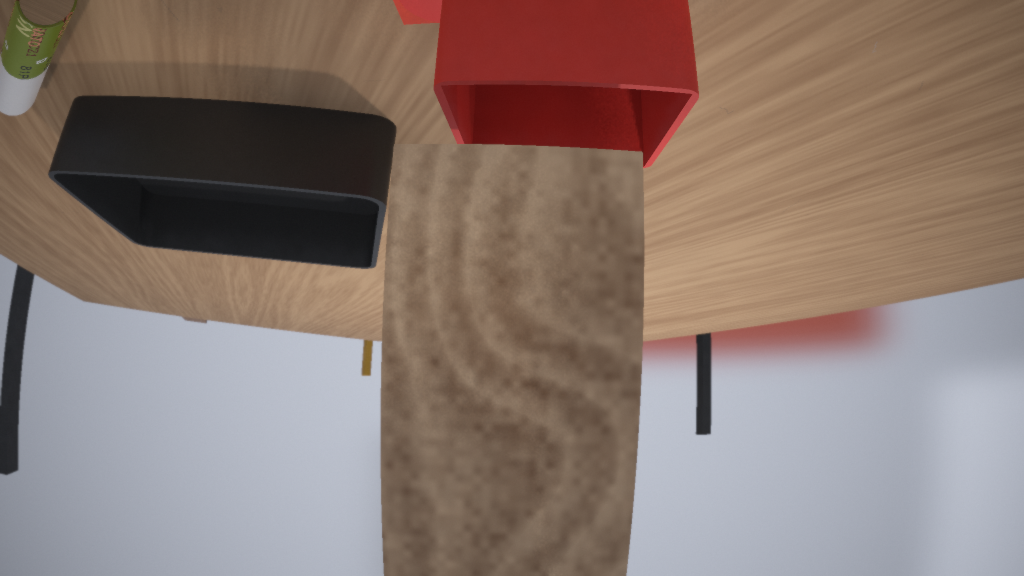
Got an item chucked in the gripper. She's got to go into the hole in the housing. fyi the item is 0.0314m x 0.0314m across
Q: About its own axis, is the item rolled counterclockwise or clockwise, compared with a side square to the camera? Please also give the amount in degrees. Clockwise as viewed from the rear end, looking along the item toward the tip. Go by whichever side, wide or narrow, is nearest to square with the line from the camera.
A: clockwise, 0.1 deg
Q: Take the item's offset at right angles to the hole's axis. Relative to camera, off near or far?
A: Near
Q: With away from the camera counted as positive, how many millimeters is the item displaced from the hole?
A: -7 mm
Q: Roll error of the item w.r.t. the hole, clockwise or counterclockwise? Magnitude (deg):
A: clockwise, 2.7 deg
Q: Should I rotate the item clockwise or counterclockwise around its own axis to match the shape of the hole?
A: counterclockwise
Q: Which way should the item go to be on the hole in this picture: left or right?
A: right
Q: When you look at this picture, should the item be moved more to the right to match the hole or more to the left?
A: right
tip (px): (517, 179)
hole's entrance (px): (562, 131)
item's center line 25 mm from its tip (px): (512, 344)
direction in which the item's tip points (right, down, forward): [0.03, -1.00, 0.07]
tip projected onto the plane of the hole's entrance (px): (519, 114)
